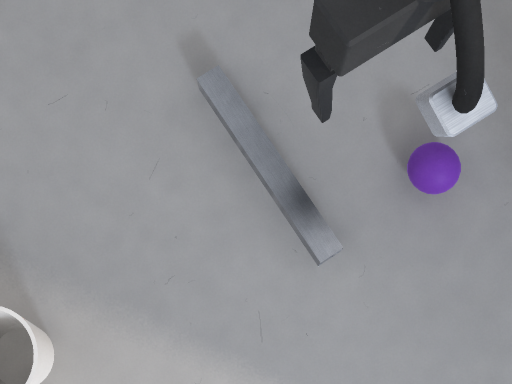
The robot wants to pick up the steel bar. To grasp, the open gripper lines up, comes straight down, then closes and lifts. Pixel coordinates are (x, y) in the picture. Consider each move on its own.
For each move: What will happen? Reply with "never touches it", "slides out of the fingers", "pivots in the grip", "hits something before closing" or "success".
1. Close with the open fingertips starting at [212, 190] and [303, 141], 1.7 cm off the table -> success
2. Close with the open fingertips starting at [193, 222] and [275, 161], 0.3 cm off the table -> hits something before closing
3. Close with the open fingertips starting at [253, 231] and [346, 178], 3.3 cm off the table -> never touches it
